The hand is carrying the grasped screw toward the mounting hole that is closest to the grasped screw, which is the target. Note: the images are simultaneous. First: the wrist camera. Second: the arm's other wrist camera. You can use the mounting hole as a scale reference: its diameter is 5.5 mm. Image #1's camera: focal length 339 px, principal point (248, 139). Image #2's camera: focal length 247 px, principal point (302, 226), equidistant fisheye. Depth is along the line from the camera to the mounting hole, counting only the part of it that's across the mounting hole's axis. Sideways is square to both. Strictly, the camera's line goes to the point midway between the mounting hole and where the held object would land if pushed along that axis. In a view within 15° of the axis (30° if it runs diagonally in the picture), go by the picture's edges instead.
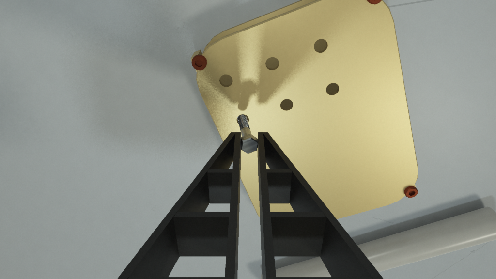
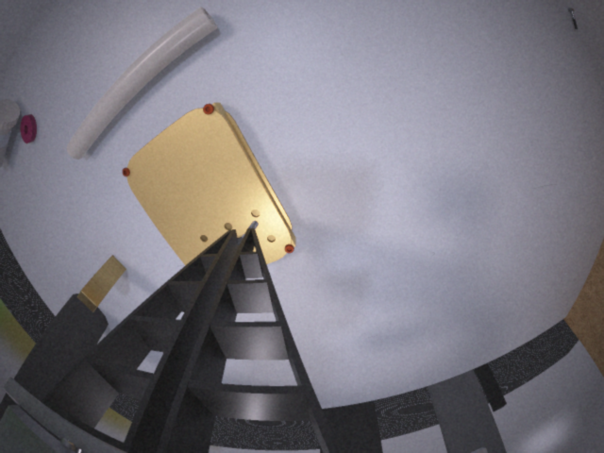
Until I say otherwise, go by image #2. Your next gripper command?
Tilt the grasped screw's back end 8 deg right, pivoting on its tip. Shift the grasped screw 1.8 mm left and 3.1 mm towards the camera. Then guide it straight in.
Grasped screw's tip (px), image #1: (242, 118)
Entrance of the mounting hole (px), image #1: (242, 119)
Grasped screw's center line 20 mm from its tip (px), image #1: (248, 142)
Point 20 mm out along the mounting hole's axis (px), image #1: (242, 141)
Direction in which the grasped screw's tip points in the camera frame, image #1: [-0.14, -0.51, 0.85]
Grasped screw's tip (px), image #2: (255, 223)
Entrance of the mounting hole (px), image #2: (255, 213)
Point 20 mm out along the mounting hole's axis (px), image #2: (249, 229)
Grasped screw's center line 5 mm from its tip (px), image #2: (252, 227)
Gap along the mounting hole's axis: 6.0 mm
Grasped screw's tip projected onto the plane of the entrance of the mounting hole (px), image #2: (257, 218)
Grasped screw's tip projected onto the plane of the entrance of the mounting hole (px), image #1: (242, 112)
